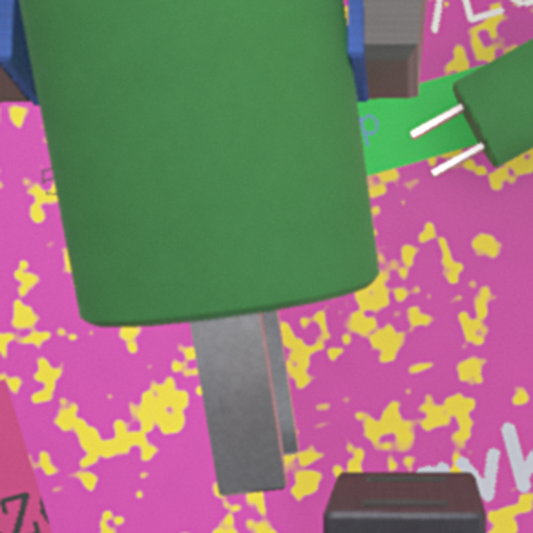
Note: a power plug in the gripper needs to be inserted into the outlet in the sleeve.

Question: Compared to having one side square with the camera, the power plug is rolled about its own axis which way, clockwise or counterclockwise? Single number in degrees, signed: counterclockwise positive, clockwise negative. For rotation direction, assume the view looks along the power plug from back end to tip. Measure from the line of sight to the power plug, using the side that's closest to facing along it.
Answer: -9
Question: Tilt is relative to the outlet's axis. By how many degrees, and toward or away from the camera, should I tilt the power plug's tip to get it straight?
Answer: 6 degrees, toward the camera.
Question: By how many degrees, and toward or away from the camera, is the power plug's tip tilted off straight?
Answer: 6 degrees, away from the camera.
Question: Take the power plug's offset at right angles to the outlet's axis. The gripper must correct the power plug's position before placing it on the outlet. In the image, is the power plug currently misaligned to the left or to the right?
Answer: To the left
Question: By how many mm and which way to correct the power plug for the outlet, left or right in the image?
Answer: 14 mm right
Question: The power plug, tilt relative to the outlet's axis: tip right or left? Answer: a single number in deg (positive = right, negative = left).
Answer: 8
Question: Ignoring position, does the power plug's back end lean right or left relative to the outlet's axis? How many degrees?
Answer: Left, 8°
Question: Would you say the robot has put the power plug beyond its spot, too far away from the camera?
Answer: Yes
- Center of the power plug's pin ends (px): (261, 473)
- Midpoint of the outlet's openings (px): (405, 490)
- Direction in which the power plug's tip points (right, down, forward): [0.13, 0.96, 0.23]
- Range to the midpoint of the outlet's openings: 11.8 cm
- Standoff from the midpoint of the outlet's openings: 0.1 cm
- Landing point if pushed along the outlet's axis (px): (262, 485)
